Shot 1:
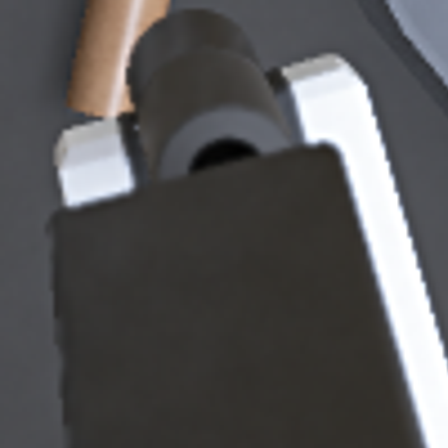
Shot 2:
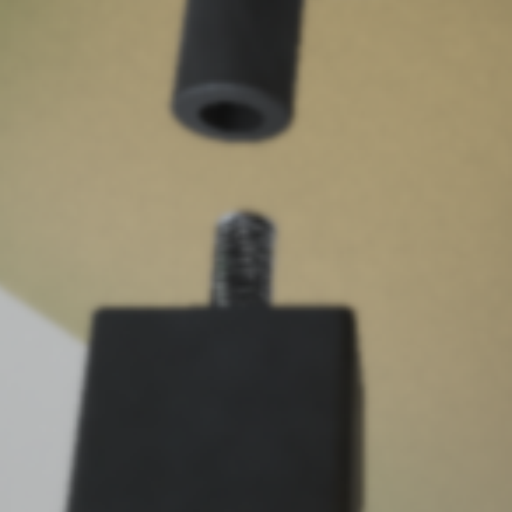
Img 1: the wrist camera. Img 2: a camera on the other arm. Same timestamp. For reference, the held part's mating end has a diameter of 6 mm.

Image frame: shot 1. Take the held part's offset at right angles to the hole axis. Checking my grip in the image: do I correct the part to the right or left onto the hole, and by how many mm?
Right, 2 mm
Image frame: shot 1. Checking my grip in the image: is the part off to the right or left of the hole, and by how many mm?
Left, 2 mm
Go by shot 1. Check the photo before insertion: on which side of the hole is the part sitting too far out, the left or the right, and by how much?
The left, 2 mm
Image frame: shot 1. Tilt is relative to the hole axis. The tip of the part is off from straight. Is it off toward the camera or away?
toward
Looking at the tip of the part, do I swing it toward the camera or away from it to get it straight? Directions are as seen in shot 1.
Away
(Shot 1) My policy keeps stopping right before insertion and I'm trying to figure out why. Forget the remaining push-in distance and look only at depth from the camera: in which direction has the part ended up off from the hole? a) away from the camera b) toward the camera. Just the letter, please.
b
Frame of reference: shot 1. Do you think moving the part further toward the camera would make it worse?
Yes
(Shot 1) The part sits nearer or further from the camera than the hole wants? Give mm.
Nearer, 1 mm.
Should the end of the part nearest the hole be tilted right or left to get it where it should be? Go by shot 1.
left
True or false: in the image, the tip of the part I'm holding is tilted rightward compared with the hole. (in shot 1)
True
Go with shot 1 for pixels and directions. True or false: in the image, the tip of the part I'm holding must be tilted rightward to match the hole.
False
